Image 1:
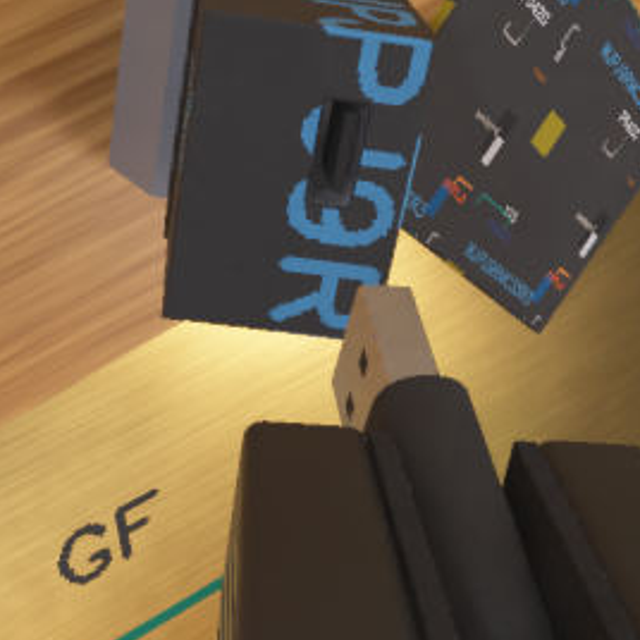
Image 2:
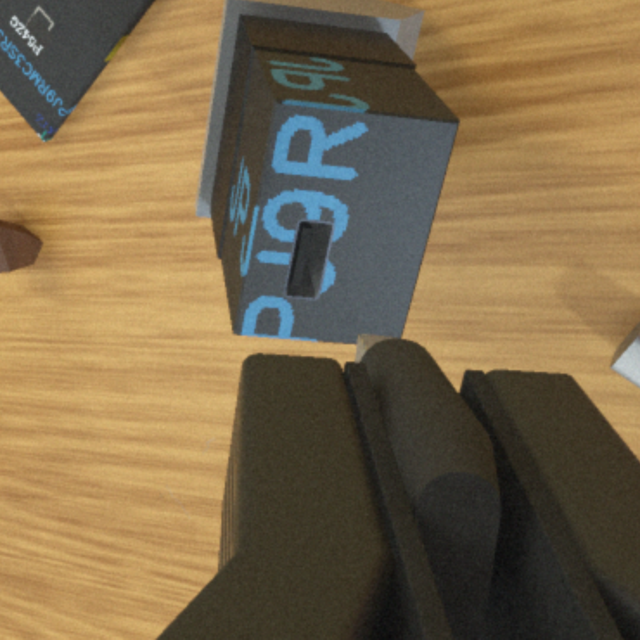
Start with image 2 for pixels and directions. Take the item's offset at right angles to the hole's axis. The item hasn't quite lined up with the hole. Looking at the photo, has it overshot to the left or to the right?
It has overshot to the right.
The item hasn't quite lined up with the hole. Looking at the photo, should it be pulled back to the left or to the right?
It should be pulled back to the left.
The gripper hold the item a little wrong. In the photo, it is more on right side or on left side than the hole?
Right side
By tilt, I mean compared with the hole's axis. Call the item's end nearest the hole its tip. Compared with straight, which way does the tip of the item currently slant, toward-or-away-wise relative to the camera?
Away from the camera
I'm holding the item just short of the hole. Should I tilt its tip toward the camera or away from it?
Toward the camera.
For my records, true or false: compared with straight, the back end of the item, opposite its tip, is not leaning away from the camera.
True
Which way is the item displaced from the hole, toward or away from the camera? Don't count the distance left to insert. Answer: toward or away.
toward
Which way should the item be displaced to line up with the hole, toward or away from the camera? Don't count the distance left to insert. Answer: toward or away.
away
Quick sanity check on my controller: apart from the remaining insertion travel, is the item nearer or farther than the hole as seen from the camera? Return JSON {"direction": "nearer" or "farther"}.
{"direction": "nearer"}
